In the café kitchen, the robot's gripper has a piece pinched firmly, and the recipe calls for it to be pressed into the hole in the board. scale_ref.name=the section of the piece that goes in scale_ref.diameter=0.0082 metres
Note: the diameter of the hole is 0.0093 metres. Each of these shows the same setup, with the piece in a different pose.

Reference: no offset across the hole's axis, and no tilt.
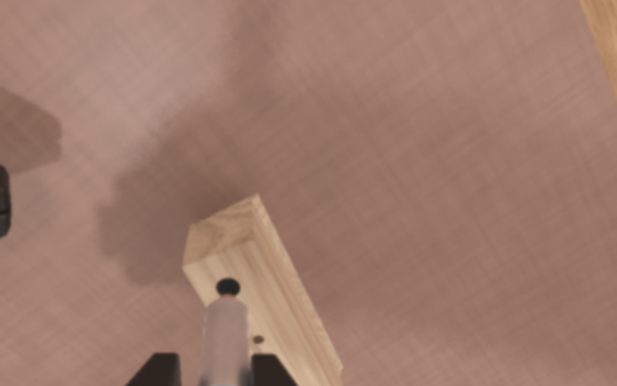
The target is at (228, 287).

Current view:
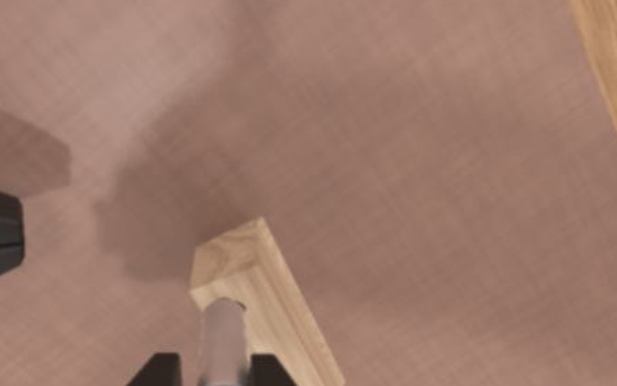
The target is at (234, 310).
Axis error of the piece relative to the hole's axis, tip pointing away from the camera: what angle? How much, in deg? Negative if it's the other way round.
2.4
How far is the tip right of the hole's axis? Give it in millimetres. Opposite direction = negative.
-3.6
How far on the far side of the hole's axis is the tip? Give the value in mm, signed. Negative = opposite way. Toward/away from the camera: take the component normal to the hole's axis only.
-9.0
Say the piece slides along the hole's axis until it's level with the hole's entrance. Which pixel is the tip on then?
(225, 291)

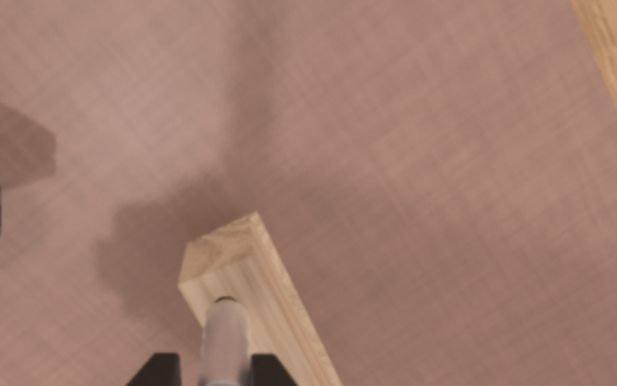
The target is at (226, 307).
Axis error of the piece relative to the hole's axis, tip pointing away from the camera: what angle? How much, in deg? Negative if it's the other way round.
-0.2
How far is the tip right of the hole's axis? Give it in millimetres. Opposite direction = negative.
0.5
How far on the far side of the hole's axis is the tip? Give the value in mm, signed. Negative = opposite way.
0.0
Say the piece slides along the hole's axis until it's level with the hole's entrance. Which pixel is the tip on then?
(227, 307)

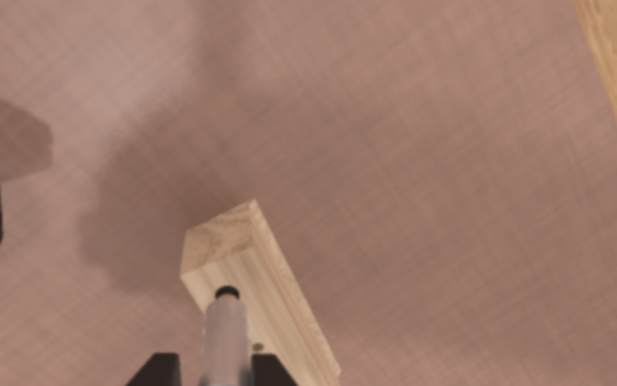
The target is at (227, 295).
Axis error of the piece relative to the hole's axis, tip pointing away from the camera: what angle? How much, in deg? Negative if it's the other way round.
0.1
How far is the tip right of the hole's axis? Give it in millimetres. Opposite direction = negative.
0.0
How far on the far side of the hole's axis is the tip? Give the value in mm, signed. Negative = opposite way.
-0.4
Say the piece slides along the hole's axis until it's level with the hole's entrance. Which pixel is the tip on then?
(227, 294)

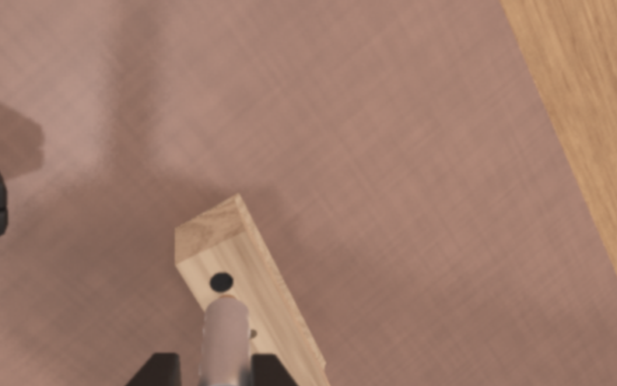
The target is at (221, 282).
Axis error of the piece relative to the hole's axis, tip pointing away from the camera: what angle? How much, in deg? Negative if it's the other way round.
-3.1
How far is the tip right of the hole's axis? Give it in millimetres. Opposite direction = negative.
0.7
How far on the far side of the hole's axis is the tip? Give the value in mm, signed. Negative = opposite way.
1.1
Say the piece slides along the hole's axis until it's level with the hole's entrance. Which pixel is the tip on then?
(223, 284)

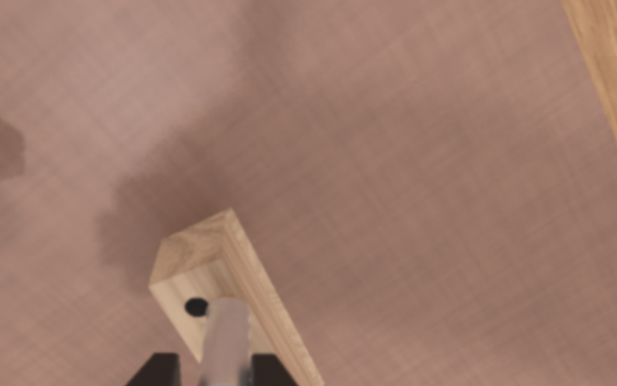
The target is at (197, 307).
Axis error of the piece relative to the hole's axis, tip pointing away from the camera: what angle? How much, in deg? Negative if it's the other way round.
-0.2
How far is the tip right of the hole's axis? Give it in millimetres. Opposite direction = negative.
10.8
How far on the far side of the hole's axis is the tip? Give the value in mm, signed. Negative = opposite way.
-3.2
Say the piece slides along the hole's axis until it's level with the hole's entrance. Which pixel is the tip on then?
(228, 302)

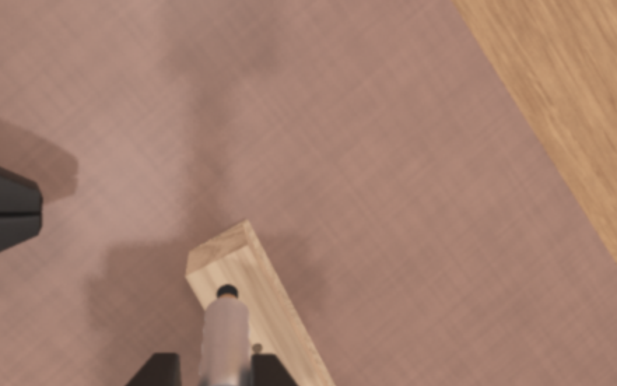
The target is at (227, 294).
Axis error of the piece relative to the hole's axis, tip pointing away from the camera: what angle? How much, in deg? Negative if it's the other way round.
-13.4
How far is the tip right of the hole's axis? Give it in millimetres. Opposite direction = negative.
-0.2
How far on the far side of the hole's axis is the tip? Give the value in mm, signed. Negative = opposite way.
-8.4
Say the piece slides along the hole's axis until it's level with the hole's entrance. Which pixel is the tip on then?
(225, 275)

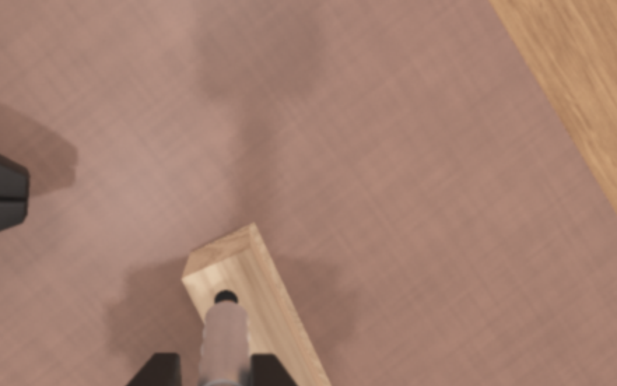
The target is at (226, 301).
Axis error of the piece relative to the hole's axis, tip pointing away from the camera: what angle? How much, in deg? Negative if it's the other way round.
-10.0
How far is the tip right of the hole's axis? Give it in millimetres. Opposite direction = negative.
0.7
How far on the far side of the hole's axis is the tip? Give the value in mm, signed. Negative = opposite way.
-1.6
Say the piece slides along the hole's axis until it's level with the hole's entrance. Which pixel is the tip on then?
(228, 297)
